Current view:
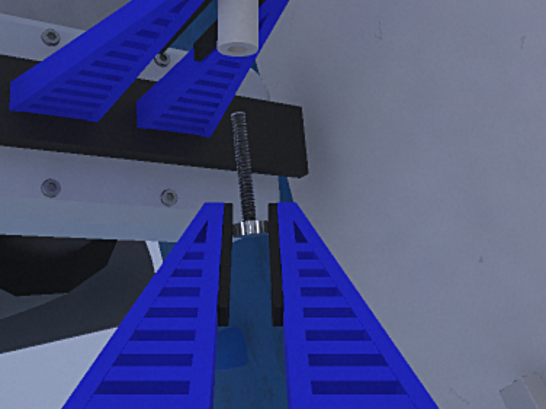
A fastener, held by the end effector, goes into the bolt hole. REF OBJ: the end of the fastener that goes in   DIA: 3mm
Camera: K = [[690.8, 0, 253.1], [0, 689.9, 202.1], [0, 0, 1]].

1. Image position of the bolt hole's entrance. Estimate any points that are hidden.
[237, 49]
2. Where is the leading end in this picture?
[238, 113]
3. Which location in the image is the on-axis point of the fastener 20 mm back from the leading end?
[248, 212]
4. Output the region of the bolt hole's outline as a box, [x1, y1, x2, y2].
[227, 45, 247, 53]
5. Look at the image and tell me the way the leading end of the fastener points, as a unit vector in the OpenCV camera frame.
[-0.11, -0.98, 0.14]
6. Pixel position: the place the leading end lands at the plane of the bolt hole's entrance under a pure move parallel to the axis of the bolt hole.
[238, 56]
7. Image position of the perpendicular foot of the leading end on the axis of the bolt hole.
[237, 108]
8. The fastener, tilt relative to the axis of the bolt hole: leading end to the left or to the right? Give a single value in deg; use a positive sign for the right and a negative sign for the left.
-6
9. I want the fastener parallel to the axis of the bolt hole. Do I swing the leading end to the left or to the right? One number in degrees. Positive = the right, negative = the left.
6
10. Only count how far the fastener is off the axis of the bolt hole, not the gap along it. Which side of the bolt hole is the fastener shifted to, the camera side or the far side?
The far side, 4.2 mm.
